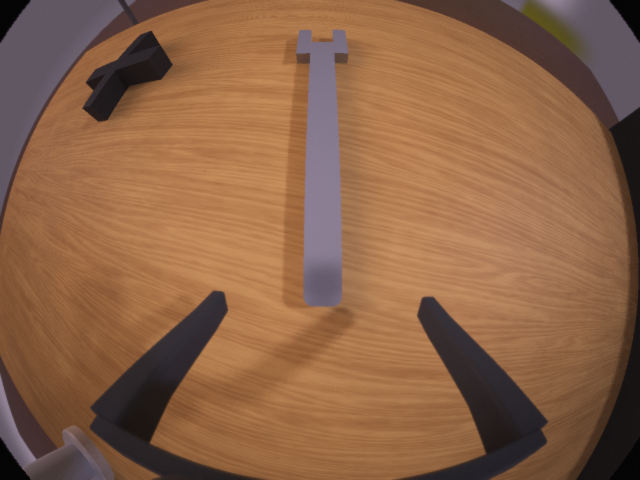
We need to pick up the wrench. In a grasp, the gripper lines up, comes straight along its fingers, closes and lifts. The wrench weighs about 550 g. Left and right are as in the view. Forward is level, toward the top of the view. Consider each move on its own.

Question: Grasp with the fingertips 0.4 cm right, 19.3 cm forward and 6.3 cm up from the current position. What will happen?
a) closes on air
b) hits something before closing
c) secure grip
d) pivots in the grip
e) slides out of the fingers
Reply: a

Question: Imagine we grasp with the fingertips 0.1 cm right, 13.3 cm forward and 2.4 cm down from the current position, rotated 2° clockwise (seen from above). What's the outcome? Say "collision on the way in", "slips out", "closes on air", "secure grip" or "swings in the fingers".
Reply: secure grip

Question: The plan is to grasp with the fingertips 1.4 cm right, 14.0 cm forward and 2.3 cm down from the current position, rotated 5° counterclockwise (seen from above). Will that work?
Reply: Yes.
